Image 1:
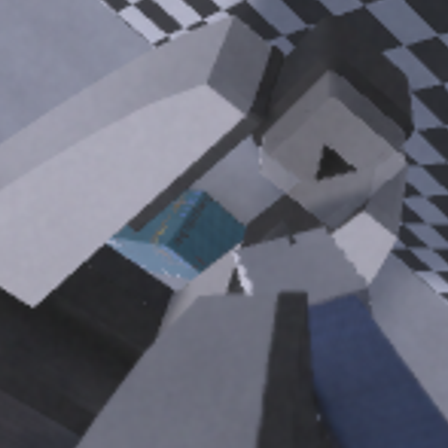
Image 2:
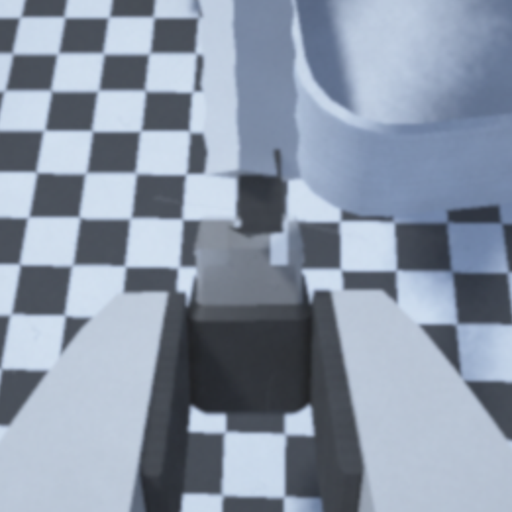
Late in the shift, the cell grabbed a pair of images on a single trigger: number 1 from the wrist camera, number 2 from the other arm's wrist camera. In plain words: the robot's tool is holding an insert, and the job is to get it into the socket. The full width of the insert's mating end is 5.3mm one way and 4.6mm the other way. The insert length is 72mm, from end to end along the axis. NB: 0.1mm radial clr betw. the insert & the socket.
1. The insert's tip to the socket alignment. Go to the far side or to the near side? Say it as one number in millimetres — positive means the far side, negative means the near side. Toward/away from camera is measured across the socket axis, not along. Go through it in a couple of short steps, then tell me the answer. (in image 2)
Image 2: tip at (257, 234), socket at (248, 230)
Image 1: tip at (274, 241), socket at (332, 165)
Let g be the gap along the axis, d the offset away from image 2's camera, and s the offset to the right in image 2
s ≈ 1.0 mm
In image 2 it looks -0.5 mm out along the axis: 0.95 g + 0.31 d = -0.5
In image 1 it looks 9.9 mm out along the axis: 0.49 g - 0.65 d + 0.58 s = 9.9
Solving: g = 3.3 mm, d = -11.8 mm
So: +11.8
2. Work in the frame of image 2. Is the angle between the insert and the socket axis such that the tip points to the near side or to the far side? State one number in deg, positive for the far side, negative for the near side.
-21
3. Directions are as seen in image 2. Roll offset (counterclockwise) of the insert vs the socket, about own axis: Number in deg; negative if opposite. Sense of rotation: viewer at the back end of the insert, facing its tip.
-38
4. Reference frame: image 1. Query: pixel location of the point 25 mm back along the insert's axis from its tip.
(313, 306)
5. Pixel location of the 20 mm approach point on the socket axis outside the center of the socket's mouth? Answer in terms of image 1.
(330, 254)
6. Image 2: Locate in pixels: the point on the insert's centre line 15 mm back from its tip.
(252, 103)
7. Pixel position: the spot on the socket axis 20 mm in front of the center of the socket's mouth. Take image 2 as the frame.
(247, 73)
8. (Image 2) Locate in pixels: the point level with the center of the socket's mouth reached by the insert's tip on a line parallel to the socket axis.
(257, 261)
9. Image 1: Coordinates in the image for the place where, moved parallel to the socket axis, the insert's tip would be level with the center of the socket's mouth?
(276, 227)
